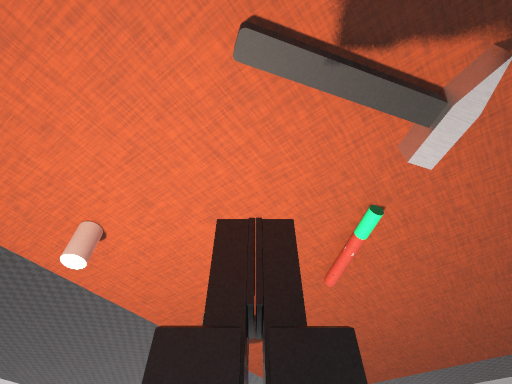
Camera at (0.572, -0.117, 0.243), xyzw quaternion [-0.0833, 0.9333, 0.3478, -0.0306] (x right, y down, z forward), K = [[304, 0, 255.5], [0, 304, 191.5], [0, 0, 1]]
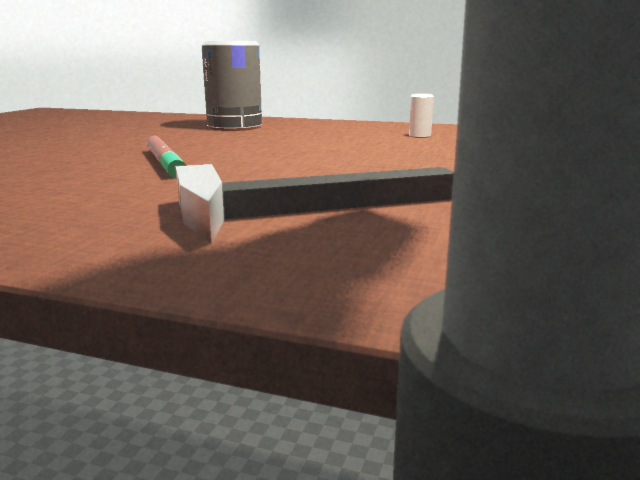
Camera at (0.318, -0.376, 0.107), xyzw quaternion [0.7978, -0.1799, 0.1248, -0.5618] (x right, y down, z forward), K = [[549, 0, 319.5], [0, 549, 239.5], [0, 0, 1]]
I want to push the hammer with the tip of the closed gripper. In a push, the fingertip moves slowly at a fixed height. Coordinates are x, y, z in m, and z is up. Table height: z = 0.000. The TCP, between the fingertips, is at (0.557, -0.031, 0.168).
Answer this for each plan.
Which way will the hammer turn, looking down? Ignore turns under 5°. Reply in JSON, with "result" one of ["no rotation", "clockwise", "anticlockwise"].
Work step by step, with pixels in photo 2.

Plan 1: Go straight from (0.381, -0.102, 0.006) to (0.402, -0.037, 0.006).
Center of mass: (215, 195)
Path: (208, 244) to (214, 208)
Looking along the push, its line passes 0.001 m left of the center of mass.
That leaves almost no lever to turn it.
Answer: {"result": "no rotation"}
